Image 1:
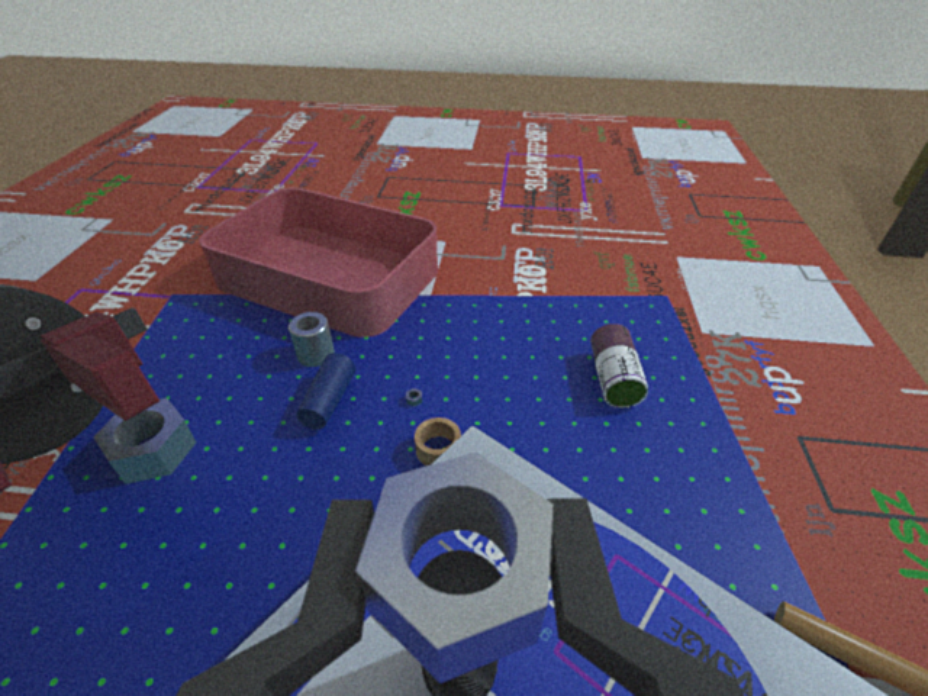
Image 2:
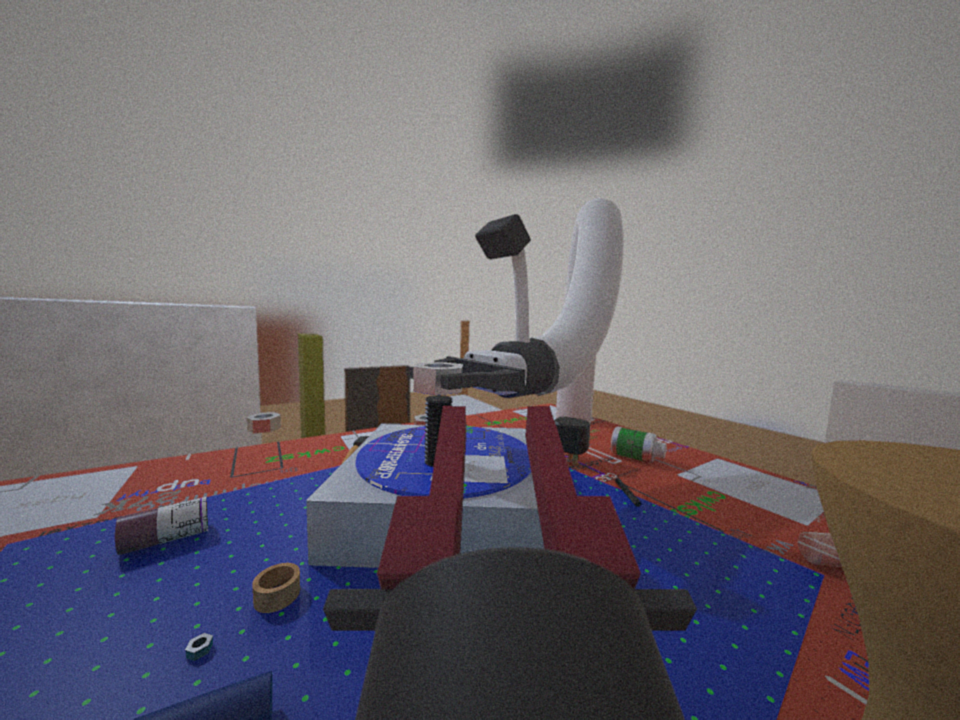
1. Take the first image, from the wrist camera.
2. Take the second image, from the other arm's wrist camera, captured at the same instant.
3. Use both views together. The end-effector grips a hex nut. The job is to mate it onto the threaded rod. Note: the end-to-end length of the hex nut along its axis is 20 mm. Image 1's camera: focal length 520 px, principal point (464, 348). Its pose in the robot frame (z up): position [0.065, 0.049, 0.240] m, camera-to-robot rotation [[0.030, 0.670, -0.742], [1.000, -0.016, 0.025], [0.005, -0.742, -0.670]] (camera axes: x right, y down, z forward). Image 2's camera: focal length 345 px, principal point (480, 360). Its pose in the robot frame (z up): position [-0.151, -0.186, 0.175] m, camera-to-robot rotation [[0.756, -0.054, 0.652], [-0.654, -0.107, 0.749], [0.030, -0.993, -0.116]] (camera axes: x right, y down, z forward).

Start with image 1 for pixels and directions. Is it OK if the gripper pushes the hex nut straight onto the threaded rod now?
Yes. It's lined up and straight, so guide it straight on.

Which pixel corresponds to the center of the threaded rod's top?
(459, 592)

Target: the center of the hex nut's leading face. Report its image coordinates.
(459, 578)

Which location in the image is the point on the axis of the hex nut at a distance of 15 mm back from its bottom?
(459, 548)

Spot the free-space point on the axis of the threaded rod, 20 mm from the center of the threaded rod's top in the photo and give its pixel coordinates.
(459, 554)

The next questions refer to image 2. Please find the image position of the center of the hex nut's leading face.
(438, 389)

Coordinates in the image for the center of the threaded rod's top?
(439, 398)

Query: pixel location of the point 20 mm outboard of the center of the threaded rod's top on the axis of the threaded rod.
(439, 374)

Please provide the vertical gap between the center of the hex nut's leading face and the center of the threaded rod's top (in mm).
7.2

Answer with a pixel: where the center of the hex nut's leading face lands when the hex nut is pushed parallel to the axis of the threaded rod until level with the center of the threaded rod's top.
(438, 398)

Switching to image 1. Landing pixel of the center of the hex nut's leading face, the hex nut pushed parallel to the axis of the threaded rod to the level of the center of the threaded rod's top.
(459, 591)
